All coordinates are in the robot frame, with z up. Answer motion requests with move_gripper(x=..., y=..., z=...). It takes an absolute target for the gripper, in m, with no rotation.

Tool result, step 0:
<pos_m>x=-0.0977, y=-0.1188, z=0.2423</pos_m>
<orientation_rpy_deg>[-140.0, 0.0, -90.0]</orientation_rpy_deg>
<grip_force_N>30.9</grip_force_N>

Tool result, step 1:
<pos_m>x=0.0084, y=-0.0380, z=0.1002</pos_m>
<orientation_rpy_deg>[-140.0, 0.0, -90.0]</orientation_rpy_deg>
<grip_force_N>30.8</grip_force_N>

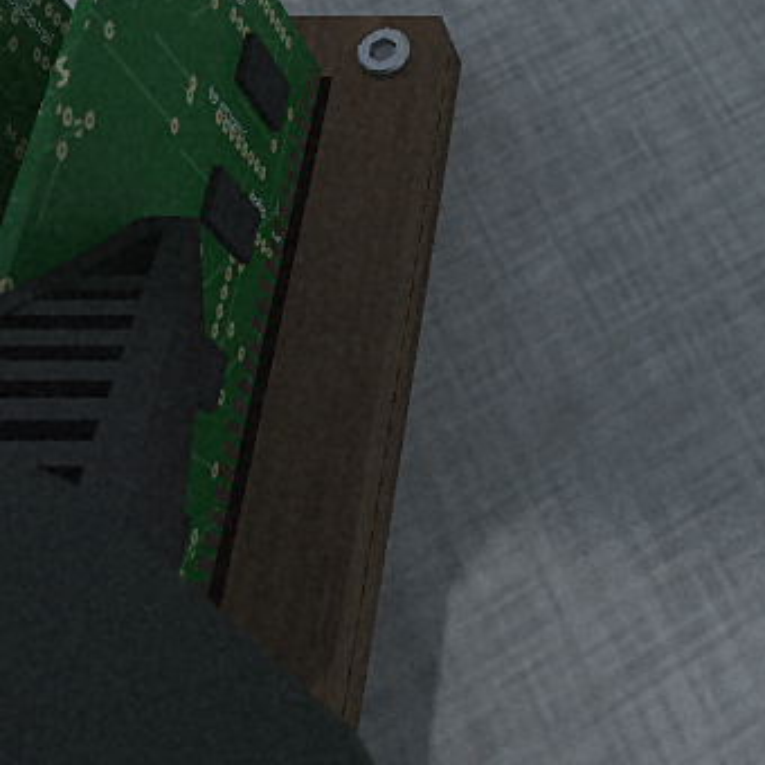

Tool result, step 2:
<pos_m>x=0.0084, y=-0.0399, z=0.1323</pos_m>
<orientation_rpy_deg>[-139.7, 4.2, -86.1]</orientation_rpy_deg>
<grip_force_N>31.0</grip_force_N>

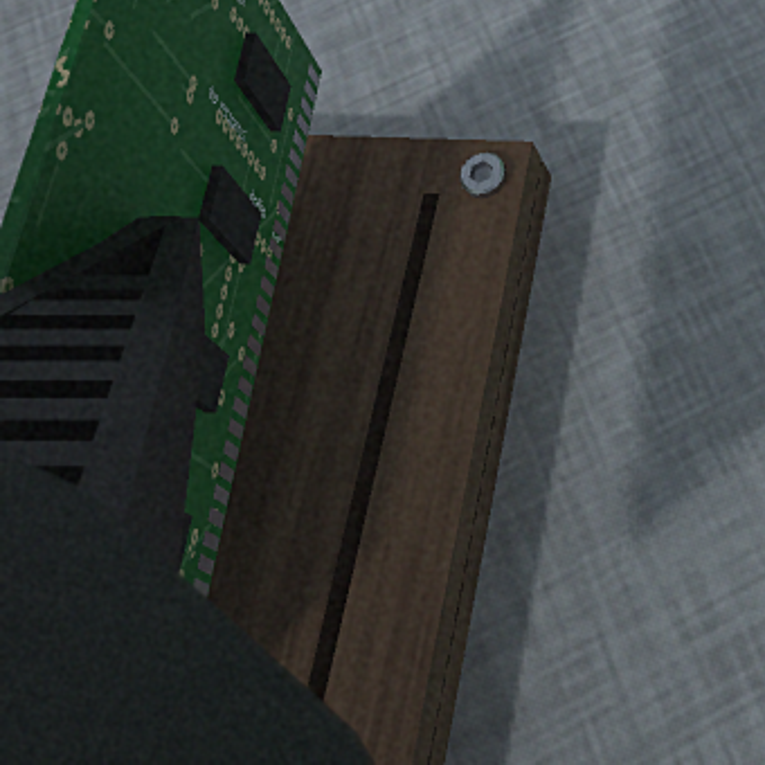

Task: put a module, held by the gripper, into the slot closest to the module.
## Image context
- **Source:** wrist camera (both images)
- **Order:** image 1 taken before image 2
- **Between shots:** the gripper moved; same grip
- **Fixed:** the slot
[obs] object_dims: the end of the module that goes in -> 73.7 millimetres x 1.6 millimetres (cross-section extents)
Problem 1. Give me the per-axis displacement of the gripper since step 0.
x=0.1061, y=0.0789, z=-0.1100
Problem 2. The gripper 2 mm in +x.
move_gripper(x=0.0104, y=-0.0399, z=0.1323)
